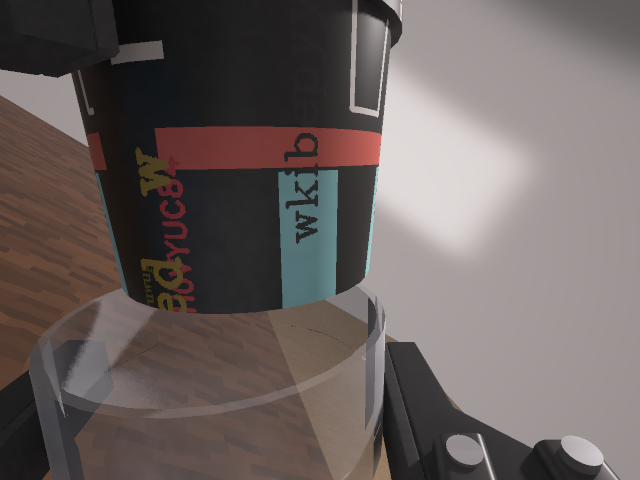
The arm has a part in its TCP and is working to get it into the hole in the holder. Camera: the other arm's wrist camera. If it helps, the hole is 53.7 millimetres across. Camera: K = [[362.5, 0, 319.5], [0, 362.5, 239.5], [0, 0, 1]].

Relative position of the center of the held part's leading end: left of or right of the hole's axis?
Right
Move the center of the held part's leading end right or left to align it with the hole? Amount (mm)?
5.0 mm left
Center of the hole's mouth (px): (226, 309)
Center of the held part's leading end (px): (252, 266)
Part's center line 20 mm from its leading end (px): (245, 149)
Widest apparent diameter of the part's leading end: 245 px
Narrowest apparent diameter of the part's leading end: 70 px
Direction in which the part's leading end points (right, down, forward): [0.02, 0.98, 0.22]
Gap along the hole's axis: 7.9 mm
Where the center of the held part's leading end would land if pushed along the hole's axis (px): (255, 308)
